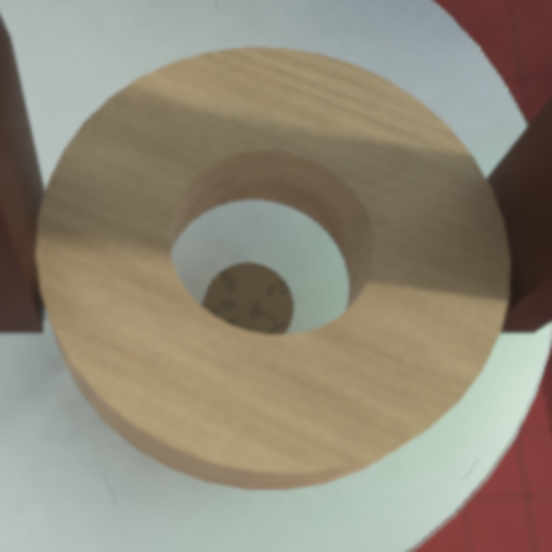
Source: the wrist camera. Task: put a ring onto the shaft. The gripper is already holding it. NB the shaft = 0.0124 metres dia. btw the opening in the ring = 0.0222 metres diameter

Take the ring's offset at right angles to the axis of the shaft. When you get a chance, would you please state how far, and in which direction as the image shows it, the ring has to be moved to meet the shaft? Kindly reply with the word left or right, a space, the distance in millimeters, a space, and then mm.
right 1 mm
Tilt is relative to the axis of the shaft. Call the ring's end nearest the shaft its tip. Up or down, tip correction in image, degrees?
Up 9.2°
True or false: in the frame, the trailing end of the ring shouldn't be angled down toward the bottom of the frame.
False
